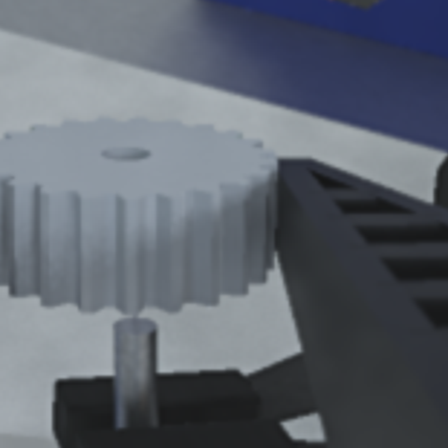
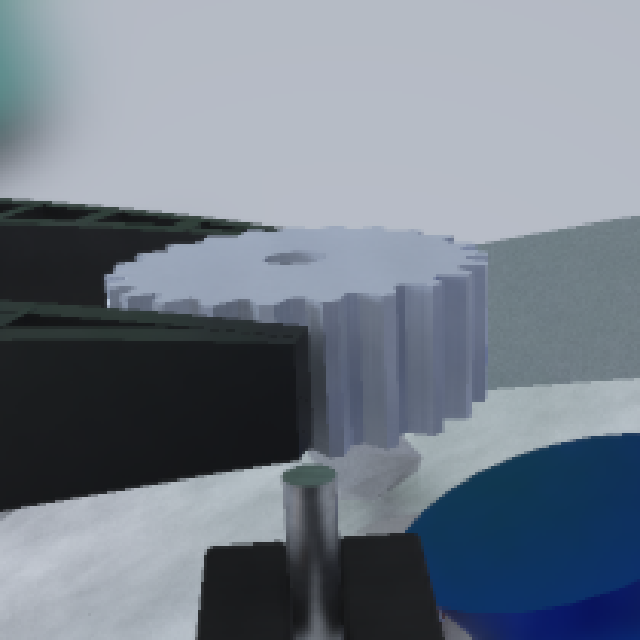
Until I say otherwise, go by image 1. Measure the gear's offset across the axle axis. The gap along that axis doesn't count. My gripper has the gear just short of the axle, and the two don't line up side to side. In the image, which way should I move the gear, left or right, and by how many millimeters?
Right, 1 mm
